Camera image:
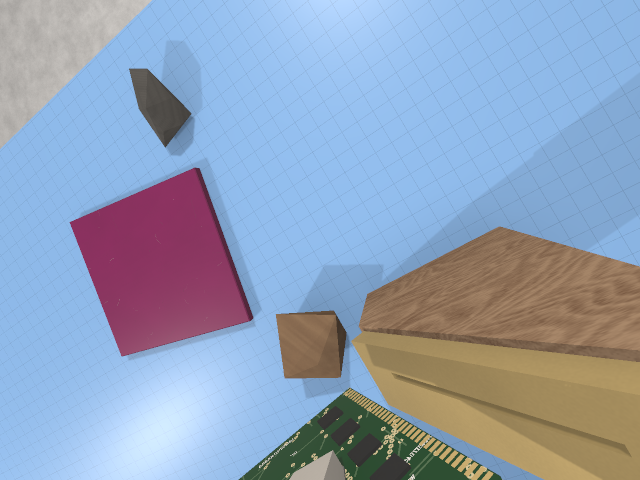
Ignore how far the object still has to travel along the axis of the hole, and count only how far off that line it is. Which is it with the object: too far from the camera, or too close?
Too far from the camera, 11.8 mm.
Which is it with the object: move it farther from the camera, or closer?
Move it closer to the camera, 11.8 mm.
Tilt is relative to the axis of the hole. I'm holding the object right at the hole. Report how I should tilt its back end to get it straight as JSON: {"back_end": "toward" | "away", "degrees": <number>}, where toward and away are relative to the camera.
{"back_end": "toward", "degrees": 2}
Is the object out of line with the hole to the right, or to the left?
left
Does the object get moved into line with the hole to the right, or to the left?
right
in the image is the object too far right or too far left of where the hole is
too far left
